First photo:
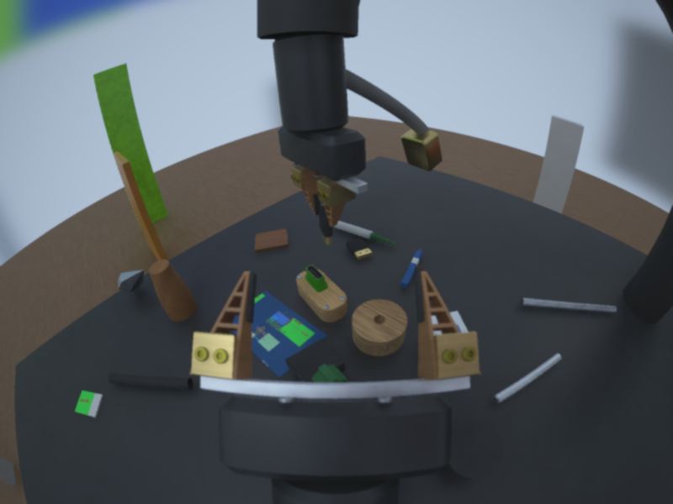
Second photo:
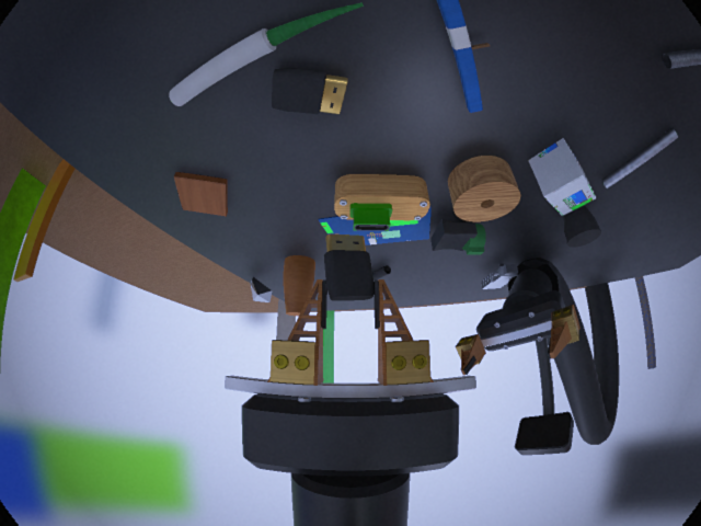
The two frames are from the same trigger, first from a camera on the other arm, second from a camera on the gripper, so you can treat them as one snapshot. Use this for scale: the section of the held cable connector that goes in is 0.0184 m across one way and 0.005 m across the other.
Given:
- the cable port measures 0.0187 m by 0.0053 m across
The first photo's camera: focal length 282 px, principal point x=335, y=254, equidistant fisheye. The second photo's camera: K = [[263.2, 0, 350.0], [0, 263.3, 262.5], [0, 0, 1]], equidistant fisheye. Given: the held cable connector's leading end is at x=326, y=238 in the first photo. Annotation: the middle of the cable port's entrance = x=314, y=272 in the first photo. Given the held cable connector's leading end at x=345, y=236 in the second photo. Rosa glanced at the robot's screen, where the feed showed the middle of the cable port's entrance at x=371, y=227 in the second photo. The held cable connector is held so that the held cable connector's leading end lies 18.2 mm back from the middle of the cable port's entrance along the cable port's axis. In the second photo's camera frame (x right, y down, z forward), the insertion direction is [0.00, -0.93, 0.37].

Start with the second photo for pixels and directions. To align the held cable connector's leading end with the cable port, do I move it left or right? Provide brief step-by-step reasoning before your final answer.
Tip at x=345, y=236, cable port at x=371, y=227
Gap along the axis ≈ 18.2 mm
Pushed straight in, it lands at x=345, y=204
Its miss has a component of 25.6 px left
Scale that way ≈ 1.84 px/mm
Offset = 25.6 / 1.84 = 13.9 mm
So: right
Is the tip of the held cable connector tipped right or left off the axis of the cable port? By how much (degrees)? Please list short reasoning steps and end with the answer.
Tip at x=345, y=236
20 mm back along its center line: x=349, y=276
If it were straight, that would be at x=344, y=277
The difference has a component of 4.9 px right
At about 2.26 px/mm, that's 4.9 / 2.26 = 2.2 mm
Its tail end leans asin(2.2 / 20) = 6° that way, so its tip points left
So: left, 6°
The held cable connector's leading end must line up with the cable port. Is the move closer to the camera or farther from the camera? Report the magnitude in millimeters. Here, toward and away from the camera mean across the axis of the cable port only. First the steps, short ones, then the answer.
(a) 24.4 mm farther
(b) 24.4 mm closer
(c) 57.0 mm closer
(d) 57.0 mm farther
The second photo: tip at x=345, y=236, cable port at x=371, y=227
The first photo: tip at x=326, y=238, cable port at x=314, y=272
Let g be the gap along the axis, d the offset away from the second photo's camera, and s the offset to the right in the second photo
s ≈ -13.9 mm
In the second photo it looks 3.8 mm out along the axis: 0.87 g + 0.49 d + 0.03 s = 3.8
In the first photo it looks 14.9 mm across the axis (right is positive): -0.88 d + 0.47 s = 14.9
Solving: g = 18.6 mm, d = -24.4 mm
So: a
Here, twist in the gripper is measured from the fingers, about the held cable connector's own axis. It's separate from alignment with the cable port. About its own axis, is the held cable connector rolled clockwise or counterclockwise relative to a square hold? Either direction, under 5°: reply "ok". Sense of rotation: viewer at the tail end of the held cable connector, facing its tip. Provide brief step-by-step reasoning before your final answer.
Across its tip, its midline runs from x=326, y=235 to x=363, y=237
Square in the fingers, that would run from x=325, y=238 to x=364, y=235
So it's rolled about 18° clockwise
So: clockwise
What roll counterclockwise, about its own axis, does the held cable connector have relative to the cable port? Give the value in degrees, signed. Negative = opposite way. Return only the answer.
-18
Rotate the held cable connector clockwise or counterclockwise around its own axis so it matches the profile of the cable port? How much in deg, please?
counterclockwise, 18°
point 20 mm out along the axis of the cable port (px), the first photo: x=312, y=254
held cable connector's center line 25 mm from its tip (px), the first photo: x=325, y=216
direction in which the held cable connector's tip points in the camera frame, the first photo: [0.00, 0.74, 0.67]
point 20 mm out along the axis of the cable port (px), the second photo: x=372, y=259
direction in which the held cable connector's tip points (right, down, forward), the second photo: [-0.11, -0.92, 0.37]
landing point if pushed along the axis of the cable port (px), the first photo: x=327, y=254
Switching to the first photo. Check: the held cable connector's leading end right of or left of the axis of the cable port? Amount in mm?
right, 14.0 mm
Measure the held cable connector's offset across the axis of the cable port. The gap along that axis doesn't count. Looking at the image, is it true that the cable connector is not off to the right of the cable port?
No
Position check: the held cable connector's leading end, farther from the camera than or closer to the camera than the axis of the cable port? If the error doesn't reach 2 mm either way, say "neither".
farther
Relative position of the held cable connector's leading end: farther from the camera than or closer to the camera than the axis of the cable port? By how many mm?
farther, 24.2 mm
